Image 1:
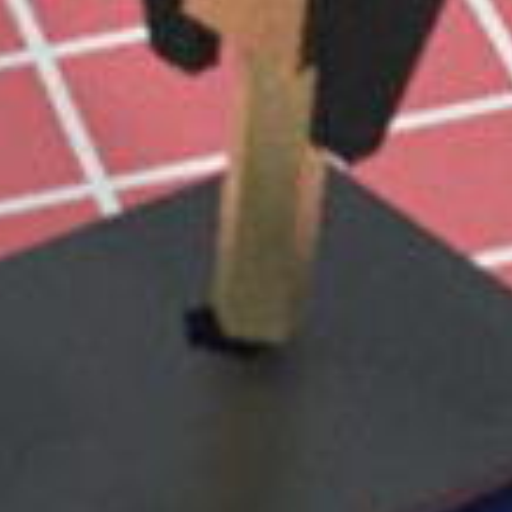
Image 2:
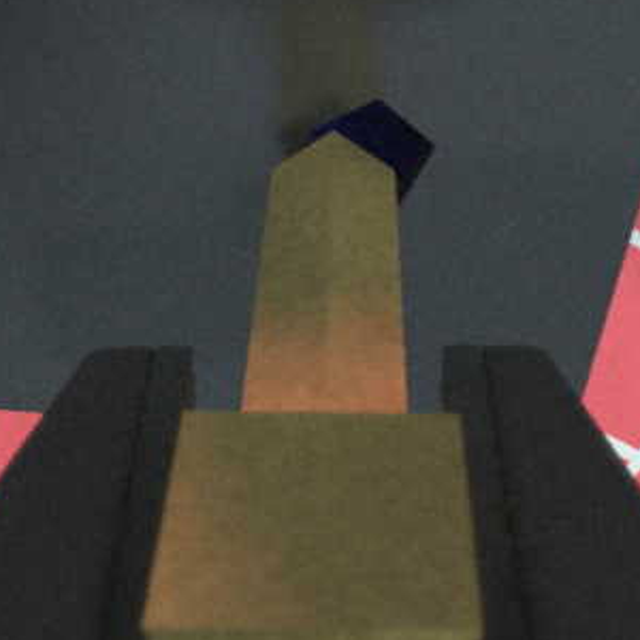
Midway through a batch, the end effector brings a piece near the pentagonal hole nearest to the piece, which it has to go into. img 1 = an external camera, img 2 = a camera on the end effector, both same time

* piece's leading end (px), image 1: (258, 315)
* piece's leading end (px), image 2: (333, 186)
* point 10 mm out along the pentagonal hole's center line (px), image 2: (373, 225)
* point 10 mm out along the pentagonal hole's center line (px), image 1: (236, 248)
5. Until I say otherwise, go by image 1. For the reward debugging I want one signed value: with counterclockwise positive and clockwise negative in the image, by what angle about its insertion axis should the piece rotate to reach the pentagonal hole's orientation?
-7°
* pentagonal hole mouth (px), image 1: (228, 330)
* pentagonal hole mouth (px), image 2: (369, 156)
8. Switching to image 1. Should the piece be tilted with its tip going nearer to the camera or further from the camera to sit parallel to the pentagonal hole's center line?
nearer
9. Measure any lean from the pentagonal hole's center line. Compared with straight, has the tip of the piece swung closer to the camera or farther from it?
farther
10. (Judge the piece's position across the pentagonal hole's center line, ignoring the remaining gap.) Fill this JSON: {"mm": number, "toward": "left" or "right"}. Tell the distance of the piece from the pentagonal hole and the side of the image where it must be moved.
{"mm": 3.0, "toward": "left"}
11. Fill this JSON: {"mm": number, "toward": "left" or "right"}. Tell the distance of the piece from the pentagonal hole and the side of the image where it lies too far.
{"mm": 3.0, "toward": "right"}
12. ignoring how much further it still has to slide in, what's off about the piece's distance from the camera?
it's too close
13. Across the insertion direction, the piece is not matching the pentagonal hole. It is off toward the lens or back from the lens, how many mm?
Toward the lens, 1.1 mm.
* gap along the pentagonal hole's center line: 3.0 mm
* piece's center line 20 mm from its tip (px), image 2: (327, 341)
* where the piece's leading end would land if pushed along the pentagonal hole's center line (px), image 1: (256, 339)
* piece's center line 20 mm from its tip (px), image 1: (275, 151)
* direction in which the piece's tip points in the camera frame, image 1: [-0.11, 0.68, 0.73]
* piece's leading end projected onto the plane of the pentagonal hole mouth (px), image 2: (333, 167)
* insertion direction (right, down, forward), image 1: [-0.11, 0.71, 0.70]
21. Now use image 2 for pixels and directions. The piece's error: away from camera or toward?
Away from the camera.
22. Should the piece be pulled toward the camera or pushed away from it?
pulled
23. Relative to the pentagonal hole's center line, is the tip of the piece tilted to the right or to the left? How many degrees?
1 degree right
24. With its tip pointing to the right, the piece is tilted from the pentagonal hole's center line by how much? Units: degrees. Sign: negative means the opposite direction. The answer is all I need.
1
